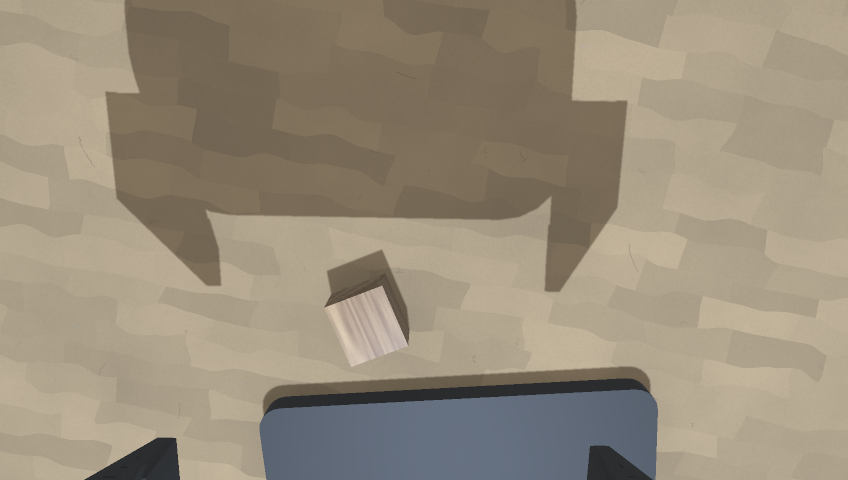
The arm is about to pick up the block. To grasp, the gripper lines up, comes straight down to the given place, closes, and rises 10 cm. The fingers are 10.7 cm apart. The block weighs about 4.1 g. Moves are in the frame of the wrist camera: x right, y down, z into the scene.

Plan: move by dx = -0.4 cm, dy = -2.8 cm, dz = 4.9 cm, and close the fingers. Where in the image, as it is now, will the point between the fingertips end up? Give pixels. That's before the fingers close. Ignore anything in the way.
[381, 327]

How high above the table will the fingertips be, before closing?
0.5 cm

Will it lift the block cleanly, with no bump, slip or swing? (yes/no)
yes
